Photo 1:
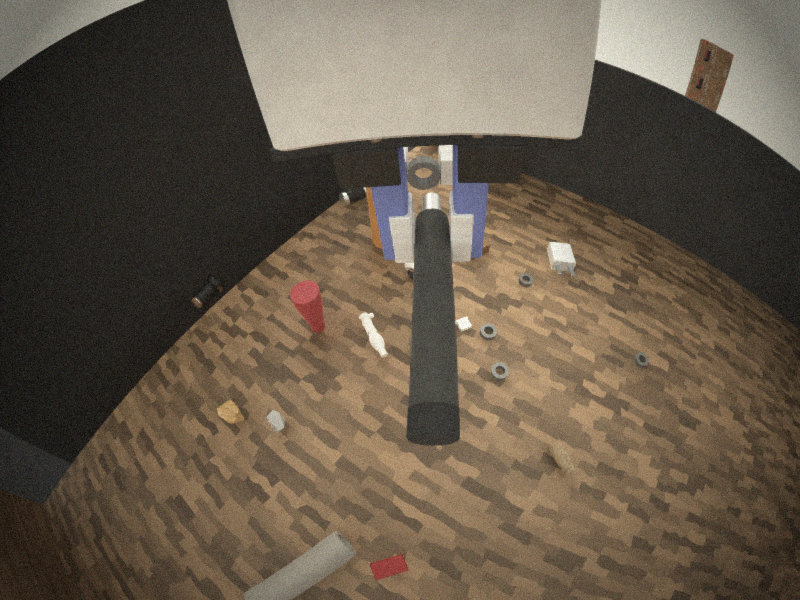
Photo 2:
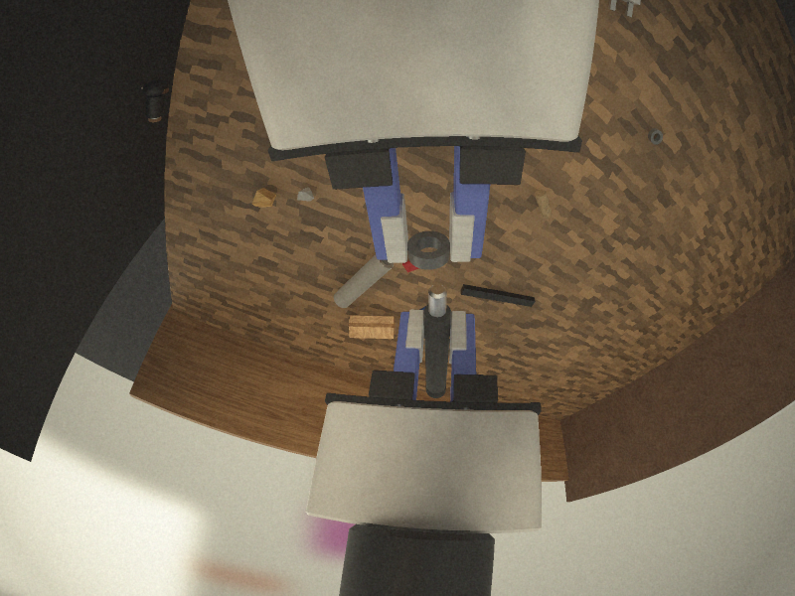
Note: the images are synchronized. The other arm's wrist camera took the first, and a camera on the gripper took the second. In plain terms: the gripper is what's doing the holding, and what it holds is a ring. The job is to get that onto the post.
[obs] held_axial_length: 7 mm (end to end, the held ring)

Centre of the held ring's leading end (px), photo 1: (423, 176)
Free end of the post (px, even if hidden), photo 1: (431, 198)
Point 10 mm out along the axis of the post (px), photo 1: (431, 189)
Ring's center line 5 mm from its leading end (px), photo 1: (423, 172)
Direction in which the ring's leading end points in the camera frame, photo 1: [-0.03, 0.81, -0.59]
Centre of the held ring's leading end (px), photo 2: (429, 255)
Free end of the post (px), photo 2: (437, 289)
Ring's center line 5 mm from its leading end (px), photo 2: (428, 247)
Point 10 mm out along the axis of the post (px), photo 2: (437, 276)
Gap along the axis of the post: 25 mm
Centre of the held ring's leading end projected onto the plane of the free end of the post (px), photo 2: (430, 289)
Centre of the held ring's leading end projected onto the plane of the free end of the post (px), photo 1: (423, 199)

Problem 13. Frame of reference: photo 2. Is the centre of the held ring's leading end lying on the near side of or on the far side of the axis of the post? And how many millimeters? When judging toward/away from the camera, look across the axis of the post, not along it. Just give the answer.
0 mm

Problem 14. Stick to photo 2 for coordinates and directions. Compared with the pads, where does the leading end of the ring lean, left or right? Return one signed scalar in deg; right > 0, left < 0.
1
